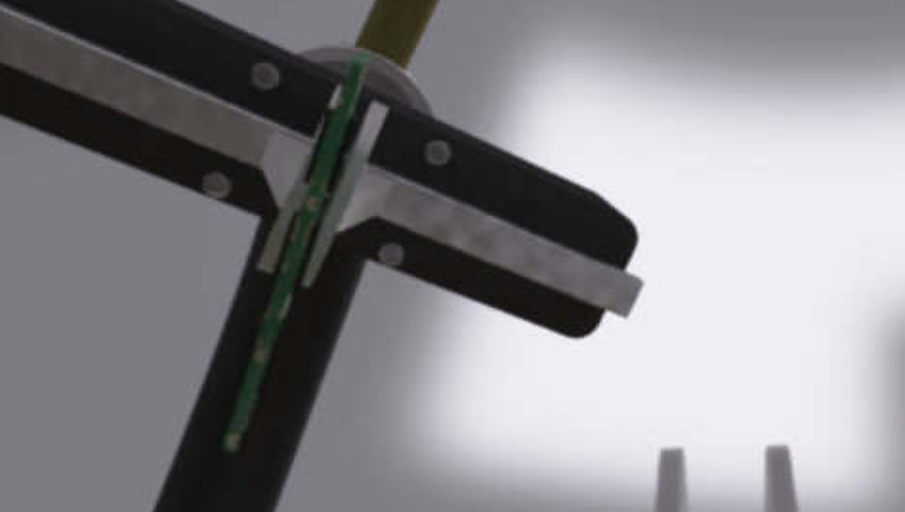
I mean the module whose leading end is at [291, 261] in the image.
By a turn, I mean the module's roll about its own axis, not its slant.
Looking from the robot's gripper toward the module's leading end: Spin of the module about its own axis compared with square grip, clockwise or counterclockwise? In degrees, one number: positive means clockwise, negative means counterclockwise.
5
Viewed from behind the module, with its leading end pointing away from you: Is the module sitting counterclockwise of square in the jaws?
No
